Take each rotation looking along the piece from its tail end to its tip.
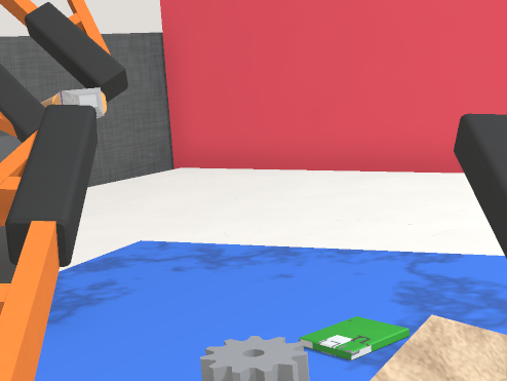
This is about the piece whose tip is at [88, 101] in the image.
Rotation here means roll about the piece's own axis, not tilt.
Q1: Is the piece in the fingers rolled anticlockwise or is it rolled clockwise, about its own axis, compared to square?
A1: Anticlockwise
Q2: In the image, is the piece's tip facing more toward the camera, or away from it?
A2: Toward
